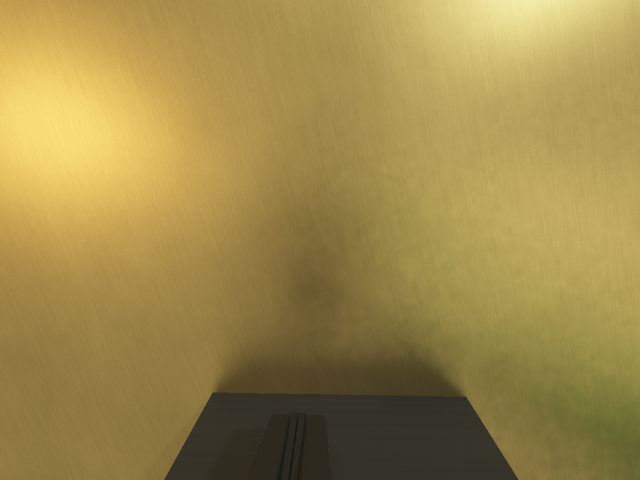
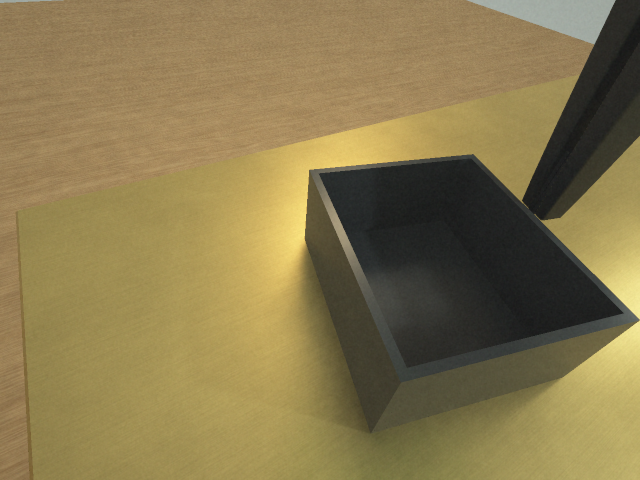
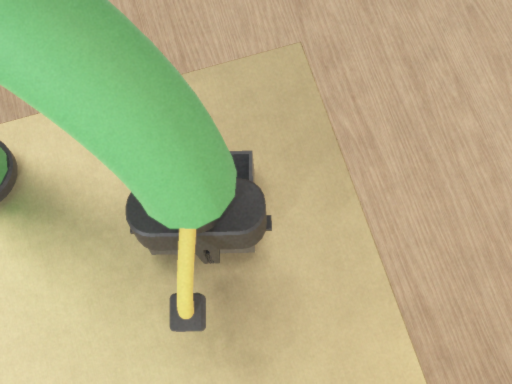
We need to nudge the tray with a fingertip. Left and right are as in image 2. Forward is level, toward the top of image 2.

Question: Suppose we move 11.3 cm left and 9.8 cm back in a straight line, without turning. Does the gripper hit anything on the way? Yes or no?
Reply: Yes
